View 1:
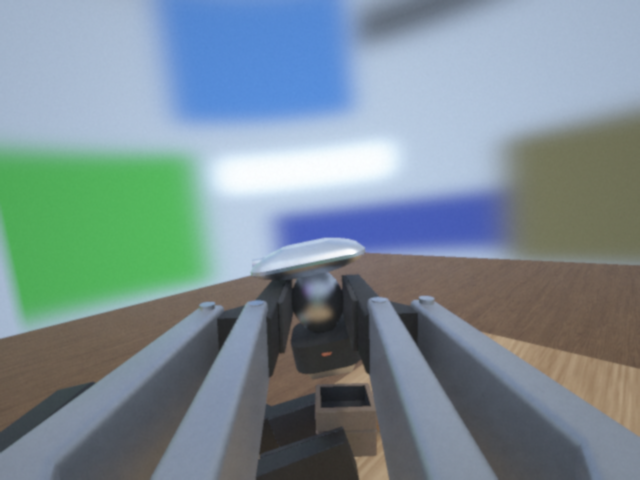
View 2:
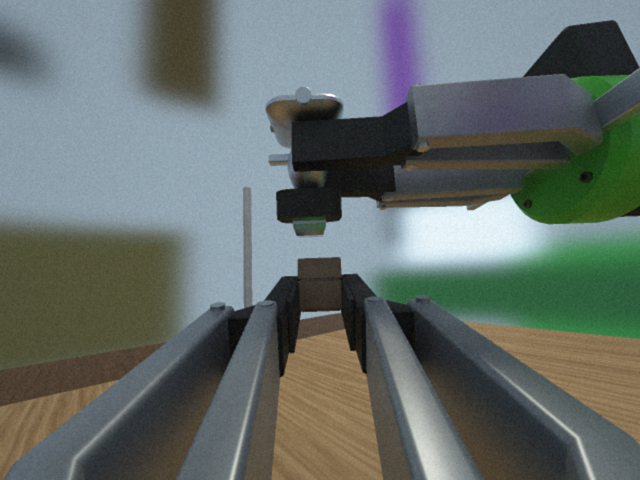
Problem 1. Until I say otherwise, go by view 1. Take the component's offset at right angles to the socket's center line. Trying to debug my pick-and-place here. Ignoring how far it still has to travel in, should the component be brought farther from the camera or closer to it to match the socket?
Closer

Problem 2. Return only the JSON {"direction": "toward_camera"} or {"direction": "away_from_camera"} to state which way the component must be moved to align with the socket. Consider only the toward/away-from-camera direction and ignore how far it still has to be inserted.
{"direction": "toward_camera"}

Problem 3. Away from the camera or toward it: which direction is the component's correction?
Toward the camera.

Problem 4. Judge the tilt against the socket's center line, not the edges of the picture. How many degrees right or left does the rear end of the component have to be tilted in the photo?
10° right.

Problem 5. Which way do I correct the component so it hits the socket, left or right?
right

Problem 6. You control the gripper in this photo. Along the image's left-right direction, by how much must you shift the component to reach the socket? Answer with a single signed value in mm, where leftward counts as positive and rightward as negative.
-5.7 mm

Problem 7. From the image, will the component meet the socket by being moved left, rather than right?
No
